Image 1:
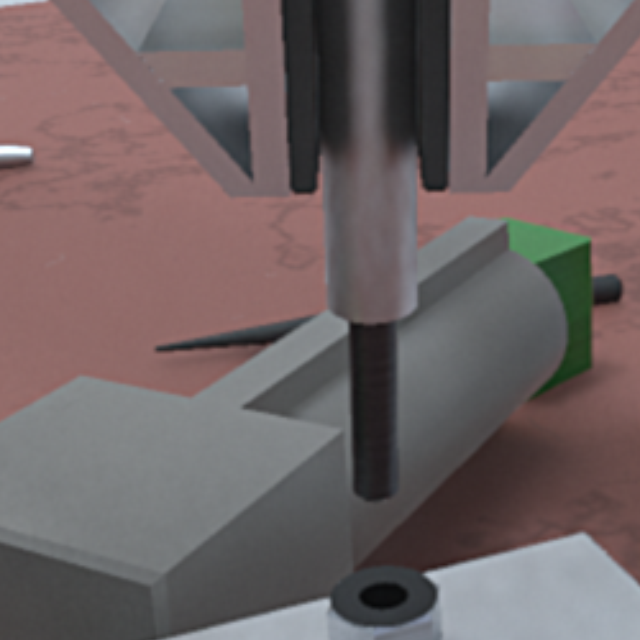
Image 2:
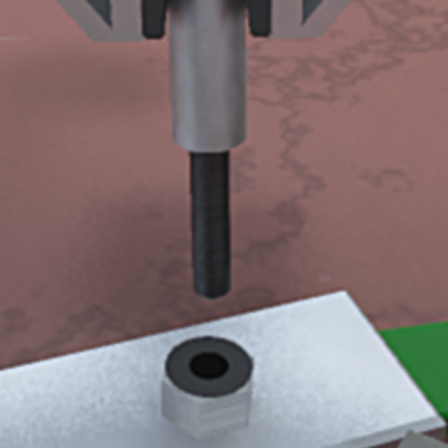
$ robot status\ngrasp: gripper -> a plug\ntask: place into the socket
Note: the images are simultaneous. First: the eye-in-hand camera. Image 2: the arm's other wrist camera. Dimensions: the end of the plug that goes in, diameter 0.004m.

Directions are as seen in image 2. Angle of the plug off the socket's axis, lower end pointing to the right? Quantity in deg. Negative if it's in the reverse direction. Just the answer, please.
2

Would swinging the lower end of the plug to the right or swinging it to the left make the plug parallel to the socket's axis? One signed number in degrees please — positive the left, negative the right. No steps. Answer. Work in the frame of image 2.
2

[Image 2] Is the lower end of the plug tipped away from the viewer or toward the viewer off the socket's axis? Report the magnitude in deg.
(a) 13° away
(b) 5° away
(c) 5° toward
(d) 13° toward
c

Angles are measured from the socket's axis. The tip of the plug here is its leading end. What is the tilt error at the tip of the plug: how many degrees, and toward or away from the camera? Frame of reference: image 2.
5° toward the camera
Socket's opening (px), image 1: (383, 596)
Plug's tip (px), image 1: (375, 493)
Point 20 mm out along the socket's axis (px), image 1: (370, 387)
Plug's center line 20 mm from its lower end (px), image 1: (371, 280)
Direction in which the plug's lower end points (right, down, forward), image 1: [0.02, 0.92, 0.40]
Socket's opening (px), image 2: (208, 365)
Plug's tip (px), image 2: (212, 291)
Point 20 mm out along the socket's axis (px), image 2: (213, 212)
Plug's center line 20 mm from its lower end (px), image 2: (208, 116)
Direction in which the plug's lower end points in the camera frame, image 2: [0.02, 0.92, 0.40]
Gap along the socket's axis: 10.1 mm
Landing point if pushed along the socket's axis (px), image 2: (210, 366)
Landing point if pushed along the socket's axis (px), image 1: (382, 595)

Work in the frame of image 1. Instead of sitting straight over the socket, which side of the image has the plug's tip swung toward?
Left
